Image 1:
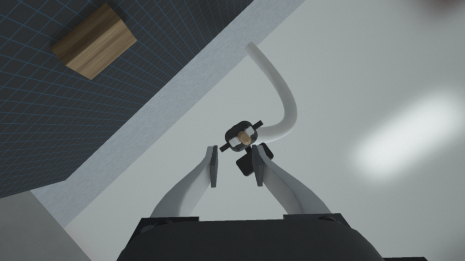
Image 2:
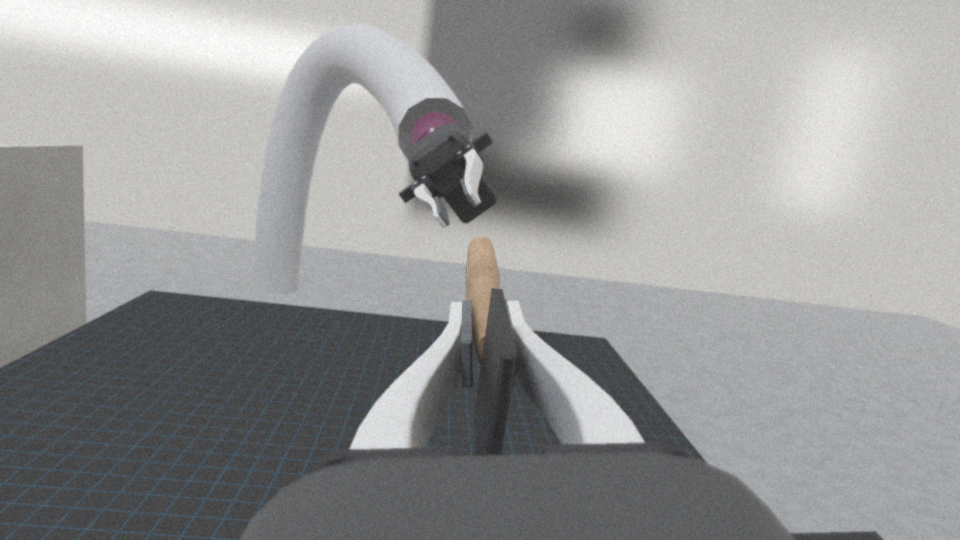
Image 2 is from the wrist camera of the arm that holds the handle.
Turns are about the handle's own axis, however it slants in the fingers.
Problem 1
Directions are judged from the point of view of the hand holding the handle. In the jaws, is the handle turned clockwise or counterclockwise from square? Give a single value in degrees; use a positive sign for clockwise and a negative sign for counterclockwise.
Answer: +8
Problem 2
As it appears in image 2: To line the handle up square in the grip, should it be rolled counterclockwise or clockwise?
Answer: Counterclockwise
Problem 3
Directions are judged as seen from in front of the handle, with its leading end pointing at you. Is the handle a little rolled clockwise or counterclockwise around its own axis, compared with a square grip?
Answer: Counterclockwise
